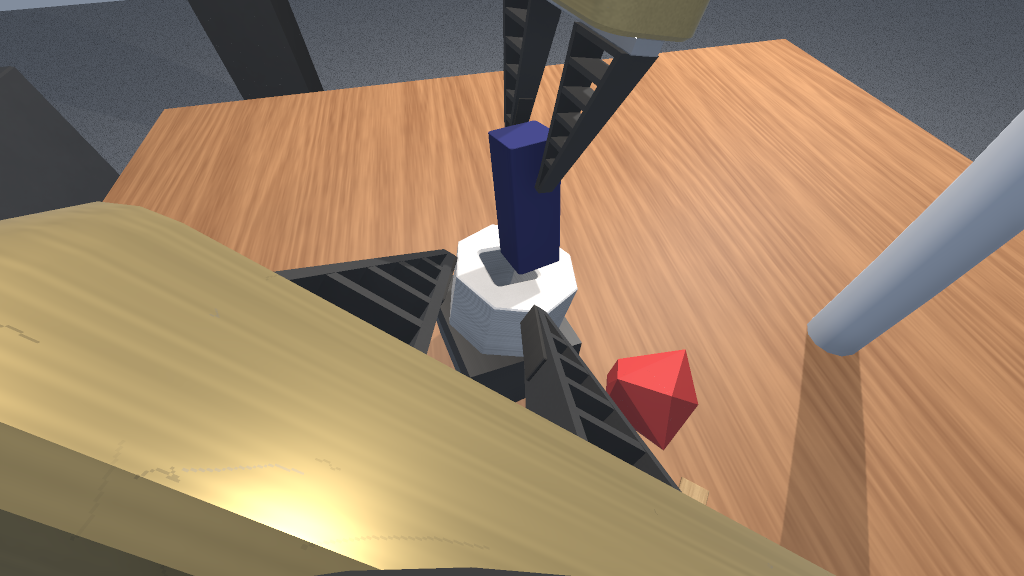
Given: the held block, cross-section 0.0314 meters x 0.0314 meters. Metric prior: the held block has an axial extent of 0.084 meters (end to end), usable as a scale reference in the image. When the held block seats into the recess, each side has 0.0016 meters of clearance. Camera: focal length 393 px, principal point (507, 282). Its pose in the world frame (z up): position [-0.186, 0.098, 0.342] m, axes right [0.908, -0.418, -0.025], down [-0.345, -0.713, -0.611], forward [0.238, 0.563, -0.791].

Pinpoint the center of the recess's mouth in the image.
(508, 263)

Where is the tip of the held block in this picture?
(529, 255)

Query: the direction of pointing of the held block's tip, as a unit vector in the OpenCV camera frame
[0.07, 0.76, 0.65]

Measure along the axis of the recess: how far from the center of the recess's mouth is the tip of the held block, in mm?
13 mm

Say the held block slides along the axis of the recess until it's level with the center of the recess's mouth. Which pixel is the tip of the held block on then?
(525, 269)

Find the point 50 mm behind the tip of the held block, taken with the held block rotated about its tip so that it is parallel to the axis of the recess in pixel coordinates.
(549, 195)

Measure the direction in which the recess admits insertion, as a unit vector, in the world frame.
[-0.24, 0.00, -0.97]

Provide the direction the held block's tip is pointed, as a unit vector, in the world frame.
[-0.04, -0.20, -0.98]

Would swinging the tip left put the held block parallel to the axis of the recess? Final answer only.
yes

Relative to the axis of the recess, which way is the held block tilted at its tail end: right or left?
left

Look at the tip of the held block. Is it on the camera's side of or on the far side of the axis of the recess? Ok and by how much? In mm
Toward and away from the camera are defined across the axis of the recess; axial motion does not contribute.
camera's side, 1 mm

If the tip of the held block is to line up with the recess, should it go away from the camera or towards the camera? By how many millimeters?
away, 1 mm

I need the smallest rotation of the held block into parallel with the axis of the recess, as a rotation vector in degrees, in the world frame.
[11, 12, -3]

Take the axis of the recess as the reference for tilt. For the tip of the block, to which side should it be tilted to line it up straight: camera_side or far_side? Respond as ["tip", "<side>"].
["tip", "far_side"]

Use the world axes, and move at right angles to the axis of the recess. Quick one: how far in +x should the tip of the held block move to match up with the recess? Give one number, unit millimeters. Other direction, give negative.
-9

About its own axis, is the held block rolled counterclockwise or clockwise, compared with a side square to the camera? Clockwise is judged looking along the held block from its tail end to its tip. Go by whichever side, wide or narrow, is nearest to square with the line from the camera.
counterclockwise
